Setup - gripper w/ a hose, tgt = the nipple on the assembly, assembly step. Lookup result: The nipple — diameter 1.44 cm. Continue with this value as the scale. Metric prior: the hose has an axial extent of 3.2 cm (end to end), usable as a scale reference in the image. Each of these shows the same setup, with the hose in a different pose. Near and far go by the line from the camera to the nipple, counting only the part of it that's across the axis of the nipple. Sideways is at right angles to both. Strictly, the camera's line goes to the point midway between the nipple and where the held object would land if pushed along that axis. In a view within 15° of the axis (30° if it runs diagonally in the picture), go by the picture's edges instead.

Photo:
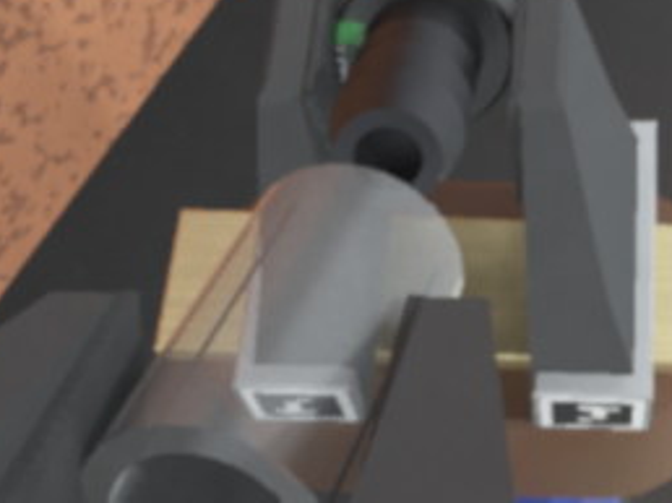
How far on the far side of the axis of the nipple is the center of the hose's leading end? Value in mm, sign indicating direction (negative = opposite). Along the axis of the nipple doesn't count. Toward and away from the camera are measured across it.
0
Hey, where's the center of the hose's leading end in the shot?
(357,255)
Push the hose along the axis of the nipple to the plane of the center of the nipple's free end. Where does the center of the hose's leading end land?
(387,160)

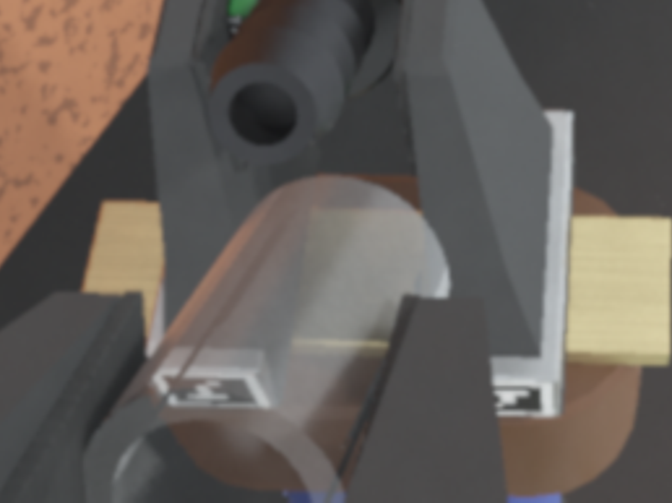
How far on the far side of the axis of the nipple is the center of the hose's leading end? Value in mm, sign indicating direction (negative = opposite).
0
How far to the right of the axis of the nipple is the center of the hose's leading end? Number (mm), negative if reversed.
13
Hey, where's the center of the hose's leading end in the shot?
(342,273)
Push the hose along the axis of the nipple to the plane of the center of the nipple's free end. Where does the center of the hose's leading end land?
(379,168)

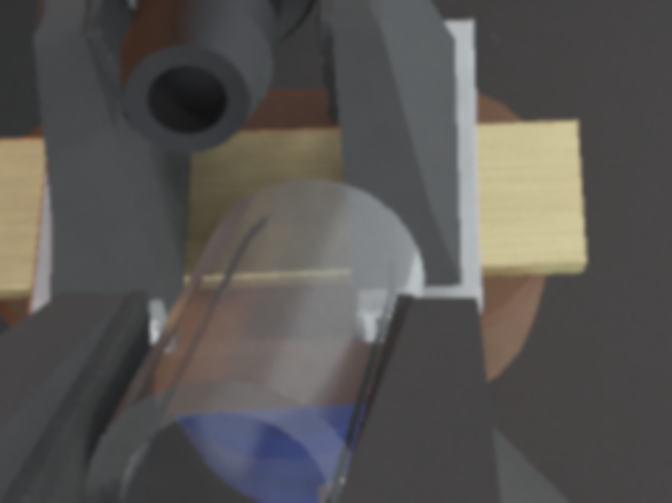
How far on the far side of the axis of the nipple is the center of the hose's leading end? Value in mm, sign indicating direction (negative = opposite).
11
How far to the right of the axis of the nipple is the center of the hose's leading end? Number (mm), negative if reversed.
14
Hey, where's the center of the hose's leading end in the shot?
(314,278)
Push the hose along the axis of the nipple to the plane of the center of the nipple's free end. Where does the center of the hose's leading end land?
(319,221)
